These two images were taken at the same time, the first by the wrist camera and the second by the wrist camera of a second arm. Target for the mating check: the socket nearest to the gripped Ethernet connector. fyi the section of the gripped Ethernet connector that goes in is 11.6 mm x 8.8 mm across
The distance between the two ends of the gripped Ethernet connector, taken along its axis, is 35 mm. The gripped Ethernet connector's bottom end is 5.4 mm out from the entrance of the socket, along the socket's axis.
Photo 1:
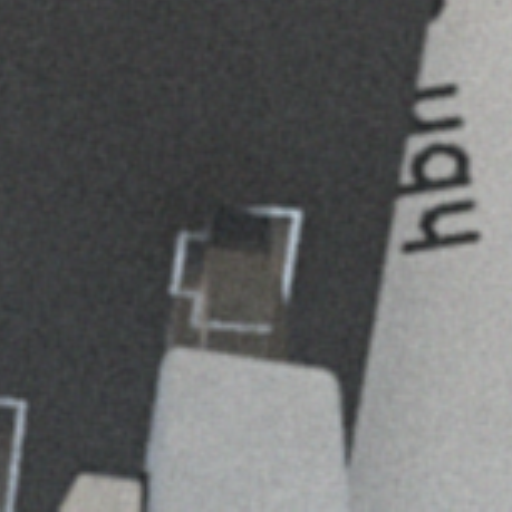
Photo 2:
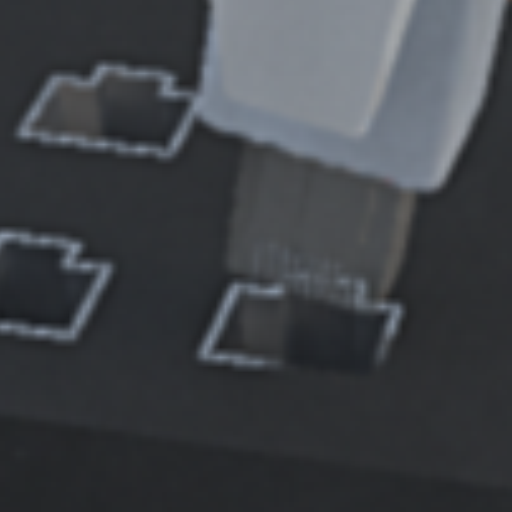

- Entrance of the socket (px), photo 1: [245, 268]
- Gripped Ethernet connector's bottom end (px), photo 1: [234, 315]
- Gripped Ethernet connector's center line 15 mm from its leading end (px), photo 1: [234, 466]
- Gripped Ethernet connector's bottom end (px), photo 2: [313, 269]
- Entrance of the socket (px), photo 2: [302, 332]
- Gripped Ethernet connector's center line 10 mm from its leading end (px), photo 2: [332, 165]
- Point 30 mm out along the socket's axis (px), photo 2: [271, 5]
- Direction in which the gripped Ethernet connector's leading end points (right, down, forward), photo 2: [-0.23, 0.77, 0.60]
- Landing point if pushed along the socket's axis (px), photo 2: [318, 322]
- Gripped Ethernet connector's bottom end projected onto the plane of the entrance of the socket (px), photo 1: [232, 259]
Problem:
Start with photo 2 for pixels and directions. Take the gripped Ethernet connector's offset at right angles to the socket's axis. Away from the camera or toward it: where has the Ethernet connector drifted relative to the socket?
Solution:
Away from it
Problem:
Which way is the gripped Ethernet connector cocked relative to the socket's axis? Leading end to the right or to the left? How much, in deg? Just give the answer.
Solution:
Left, 12°
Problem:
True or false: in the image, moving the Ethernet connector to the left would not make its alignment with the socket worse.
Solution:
True
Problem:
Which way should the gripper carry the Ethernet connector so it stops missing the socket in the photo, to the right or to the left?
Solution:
It should carry it to the left.
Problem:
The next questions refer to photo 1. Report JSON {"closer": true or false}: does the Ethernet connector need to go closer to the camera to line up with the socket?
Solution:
{"closer": false}
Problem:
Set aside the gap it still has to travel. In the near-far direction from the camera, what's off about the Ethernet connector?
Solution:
It's too near the camera.
